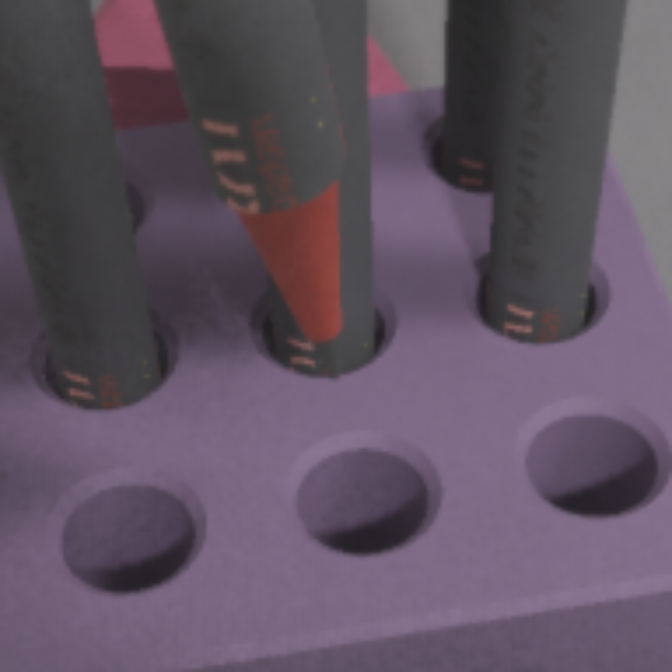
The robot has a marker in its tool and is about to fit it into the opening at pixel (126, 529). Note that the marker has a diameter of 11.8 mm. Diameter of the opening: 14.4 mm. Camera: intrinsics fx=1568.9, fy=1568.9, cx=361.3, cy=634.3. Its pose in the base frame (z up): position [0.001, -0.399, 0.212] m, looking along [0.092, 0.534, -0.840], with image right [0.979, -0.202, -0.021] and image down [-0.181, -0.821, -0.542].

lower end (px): [335, 375]
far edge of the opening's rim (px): [121, 477]
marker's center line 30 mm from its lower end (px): [264, 117]
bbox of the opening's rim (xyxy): [58, 476, 194, 585]
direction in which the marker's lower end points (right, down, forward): [0.18, 0.57, 0.80]
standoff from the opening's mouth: 18.7 mm
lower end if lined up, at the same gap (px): [97, 413]
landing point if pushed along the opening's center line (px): [341, 494]
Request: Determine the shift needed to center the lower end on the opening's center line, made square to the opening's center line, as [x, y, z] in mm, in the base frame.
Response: [-23.2, 0.3, 0.0]
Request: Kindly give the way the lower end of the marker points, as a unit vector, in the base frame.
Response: [0.14, -0.08, -0.99]
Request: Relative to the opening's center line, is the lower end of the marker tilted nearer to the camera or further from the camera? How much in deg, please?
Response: nearer, 4 degrees
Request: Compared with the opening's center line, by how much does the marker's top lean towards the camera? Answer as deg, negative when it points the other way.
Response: -4
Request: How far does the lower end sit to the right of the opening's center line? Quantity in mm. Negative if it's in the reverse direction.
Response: +23.2
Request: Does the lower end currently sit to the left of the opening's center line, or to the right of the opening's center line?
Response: right
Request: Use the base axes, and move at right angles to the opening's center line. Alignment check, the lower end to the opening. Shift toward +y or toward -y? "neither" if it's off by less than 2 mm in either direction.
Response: neither
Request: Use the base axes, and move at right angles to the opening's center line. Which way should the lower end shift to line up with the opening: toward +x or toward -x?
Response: -x
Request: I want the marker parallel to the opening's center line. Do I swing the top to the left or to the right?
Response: right
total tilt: 9 degrees
